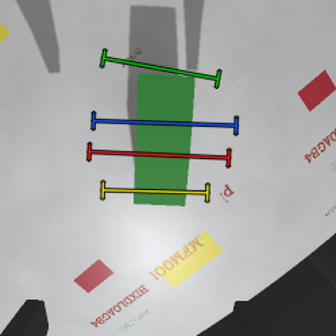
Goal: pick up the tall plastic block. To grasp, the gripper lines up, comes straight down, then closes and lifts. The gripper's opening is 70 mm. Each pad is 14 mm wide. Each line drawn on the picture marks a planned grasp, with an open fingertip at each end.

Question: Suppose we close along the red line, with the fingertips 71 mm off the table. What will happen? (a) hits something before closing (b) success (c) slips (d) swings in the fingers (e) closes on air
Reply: e
